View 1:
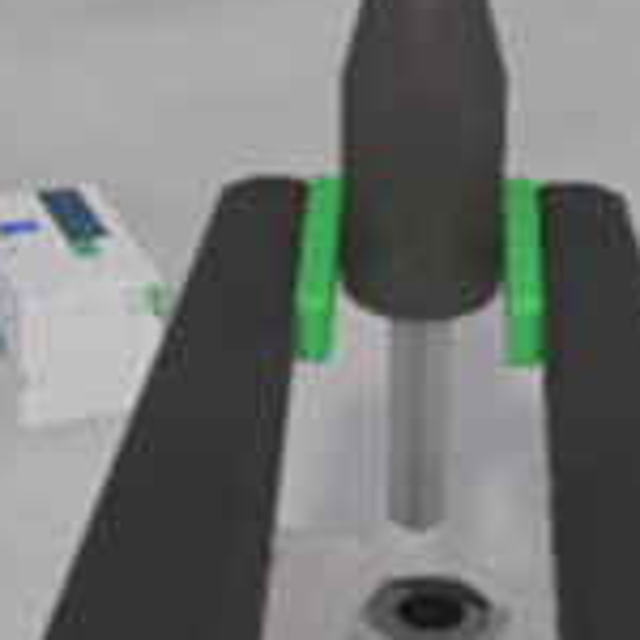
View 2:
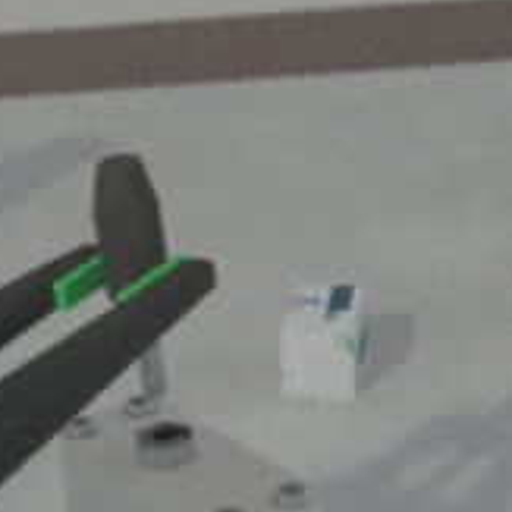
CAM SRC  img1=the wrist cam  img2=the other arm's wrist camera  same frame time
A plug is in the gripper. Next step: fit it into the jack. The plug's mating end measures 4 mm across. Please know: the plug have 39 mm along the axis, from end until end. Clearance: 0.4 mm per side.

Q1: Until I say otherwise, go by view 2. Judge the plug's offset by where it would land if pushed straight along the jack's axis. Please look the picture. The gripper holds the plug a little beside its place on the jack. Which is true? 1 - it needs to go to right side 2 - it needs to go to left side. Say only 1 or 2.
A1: 1
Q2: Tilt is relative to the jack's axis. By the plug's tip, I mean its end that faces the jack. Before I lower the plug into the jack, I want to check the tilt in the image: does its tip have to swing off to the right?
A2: No
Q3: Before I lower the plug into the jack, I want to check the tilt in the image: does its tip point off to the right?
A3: Yes
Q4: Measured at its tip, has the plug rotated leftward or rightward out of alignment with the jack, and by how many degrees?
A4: Rightward, 4°
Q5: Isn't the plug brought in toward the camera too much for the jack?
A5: No
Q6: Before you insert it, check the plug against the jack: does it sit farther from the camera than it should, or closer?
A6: Farther
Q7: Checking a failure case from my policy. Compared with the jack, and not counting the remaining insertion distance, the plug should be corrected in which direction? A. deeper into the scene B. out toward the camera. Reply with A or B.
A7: B
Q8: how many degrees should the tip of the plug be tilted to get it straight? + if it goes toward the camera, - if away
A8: +2°
